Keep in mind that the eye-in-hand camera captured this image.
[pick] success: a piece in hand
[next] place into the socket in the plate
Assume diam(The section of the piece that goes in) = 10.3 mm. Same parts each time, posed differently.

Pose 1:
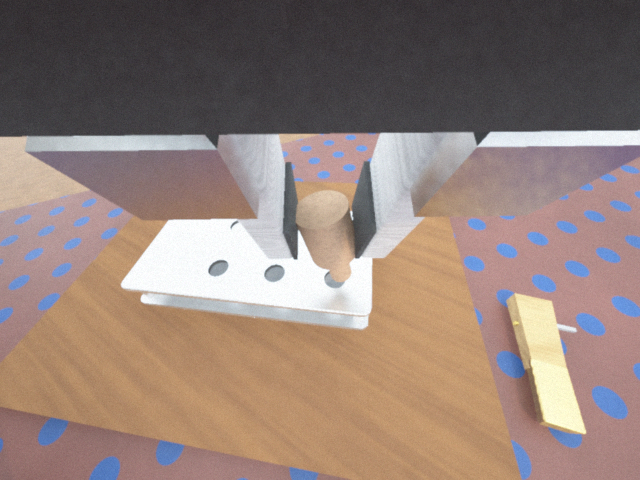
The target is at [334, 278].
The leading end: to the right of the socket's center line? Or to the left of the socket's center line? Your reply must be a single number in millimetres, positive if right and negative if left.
3.4
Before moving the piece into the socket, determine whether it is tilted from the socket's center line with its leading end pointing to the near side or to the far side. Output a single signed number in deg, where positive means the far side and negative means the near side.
-2
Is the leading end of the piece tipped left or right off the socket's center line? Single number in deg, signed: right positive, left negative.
11
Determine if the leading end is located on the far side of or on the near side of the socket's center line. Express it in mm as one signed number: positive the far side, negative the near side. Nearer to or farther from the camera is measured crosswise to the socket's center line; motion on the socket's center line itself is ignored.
-4.0
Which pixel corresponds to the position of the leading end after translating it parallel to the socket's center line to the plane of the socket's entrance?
[341, 285]
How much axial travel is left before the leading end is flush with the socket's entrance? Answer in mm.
11.5 mm

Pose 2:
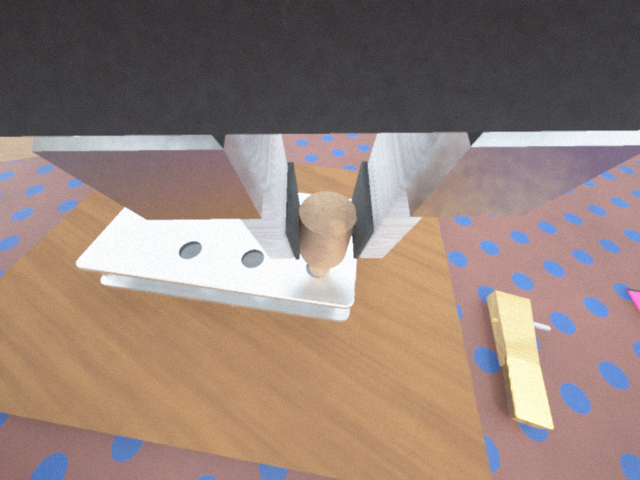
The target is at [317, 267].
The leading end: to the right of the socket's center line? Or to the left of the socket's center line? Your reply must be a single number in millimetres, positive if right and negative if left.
1.4
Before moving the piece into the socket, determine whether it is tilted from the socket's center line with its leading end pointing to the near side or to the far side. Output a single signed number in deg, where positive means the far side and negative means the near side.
3
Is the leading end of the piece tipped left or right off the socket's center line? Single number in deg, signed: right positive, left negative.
-3
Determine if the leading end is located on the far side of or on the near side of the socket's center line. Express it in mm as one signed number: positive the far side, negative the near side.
-0.4
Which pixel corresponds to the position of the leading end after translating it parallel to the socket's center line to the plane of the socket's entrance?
[320, 268]
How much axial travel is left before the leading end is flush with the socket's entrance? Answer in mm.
0.8 mm

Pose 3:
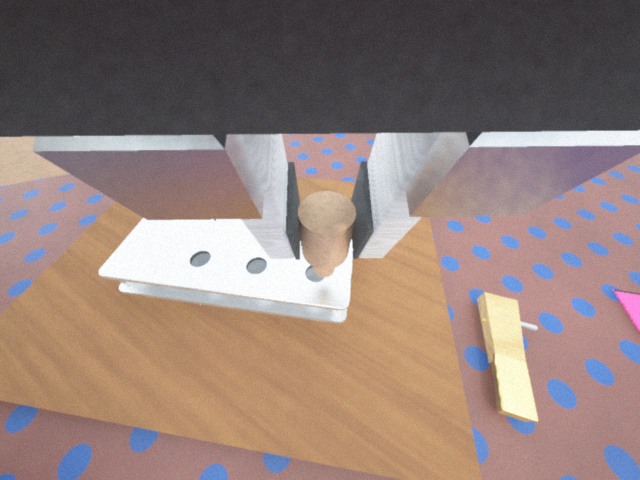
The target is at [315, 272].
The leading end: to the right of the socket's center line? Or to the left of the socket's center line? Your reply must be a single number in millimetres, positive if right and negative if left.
4.6
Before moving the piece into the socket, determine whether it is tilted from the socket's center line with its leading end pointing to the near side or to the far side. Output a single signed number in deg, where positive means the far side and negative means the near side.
4
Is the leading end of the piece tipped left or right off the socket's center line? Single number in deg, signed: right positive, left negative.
0
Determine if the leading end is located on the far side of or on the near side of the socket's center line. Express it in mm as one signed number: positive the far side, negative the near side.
-4.7
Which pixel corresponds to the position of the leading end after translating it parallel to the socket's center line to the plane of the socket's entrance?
[324, 280]
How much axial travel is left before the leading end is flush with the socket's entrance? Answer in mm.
11.5 mm

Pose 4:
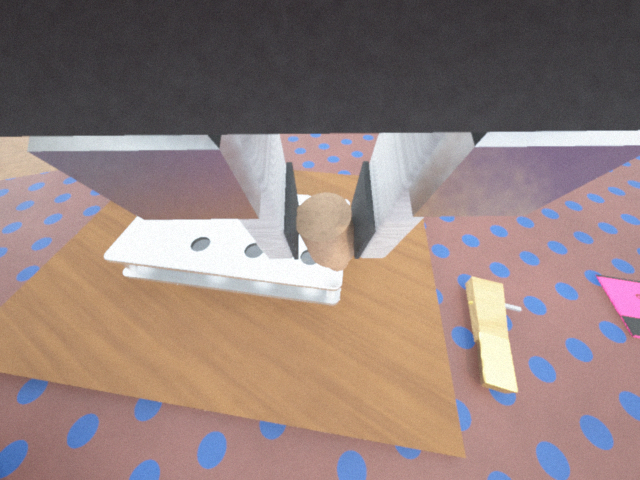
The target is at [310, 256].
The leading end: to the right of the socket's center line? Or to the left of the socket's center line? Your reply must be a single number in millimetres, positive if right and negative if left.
14.6
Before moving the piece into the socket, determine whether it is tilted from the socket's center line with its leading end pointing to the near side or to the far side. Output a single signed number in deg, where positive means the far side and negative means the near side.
11
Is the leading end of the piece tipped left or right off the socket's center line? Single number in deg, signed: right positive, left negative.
11
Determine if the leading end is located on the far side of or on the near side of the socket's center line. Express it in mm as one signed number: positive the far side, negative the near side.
-11.9
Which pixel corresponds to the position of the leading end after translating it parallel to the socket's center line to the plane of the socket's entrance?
[336, 275]
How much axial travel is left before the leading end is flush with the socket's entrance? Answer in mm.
12.3 mm

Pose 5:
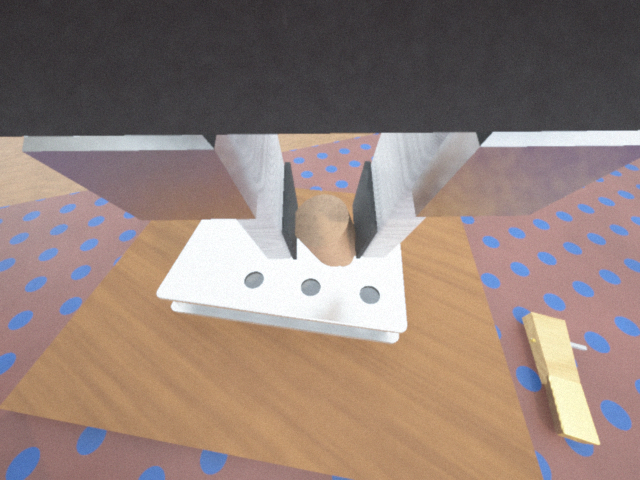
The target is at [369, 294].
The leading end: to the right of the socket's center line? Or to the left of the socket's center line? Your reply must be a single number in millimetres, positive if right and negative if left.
-17.4
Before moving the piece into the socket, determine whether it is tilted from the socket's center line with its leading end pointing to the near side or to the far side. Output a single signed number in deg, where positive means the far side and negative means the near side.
20
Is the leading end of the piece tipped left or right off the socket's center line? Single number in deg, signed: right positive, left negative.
12
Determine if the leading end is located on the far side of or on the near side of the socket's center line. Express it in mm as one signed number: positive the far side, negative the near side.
4.0
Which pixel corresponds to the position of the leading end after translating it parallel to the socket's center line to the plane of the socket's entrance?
[340, 280]
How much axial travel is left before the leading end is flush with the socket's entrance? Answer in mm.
23.4 mm

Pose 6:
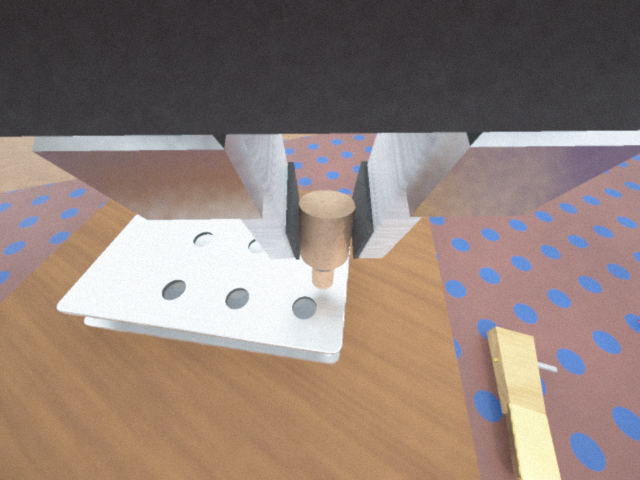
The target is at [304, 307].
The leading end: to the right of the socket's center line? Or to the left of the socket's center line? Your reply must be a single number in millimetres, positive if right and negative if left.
9.2
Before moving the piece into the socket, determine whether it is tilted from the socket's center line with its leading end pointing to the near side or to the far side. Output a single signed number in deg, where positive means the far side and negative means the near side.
-12
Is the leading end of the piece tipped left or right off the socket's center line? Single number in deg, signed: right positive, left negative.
-3
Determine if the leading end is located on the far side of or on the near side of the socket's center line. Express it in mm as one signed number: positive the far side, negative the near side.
8.3
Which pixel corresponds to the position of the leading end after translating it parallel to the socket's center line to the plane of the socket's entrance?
[322, 290]
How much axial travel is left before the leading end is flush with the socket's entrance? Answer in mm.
9.2 mm

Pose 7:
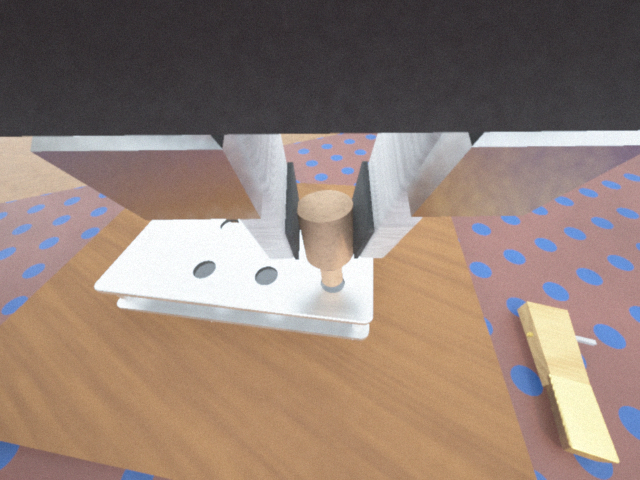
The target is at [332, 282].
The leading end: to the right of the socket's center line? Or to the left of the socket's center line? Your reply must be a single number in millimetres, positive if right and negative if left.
-0.2
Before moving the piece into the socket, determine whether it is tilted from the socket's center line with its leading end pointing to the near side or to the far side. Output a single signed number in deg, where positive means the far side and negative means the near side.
-5
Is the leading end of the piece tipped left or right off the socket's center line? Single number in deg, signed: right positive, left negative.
4
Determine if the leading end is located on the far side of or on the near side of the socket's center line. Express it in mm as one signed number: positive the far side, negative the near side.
0.5
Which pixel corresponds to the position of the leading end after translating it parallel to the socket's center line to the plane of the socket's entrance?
[332, 281]
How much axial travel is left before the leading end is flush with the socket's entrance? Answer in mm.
2.4 mm

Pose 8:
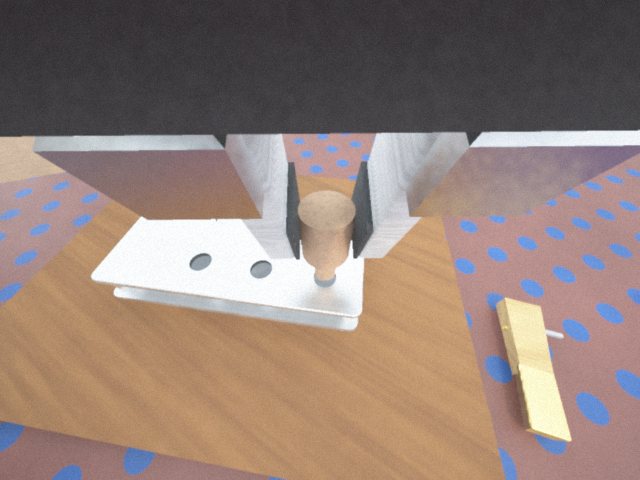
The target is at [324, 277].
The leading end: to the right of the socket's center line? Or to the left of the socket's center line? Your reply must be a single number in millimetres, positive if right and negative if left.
0.0
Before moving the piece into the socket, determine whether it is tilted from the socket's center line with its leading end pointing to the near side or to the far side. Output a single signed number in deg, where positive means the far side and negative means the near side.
0
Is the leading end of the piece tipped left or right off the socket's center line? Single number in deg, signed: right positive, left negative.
0
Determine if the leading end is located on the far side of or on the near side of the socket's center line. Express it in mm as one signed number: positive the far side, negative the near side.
0.0
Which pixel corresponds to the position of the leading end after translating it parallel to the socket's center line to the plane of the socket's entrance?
[324, 277]
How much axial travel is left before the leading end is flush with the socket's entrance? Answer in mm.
5.0 mm
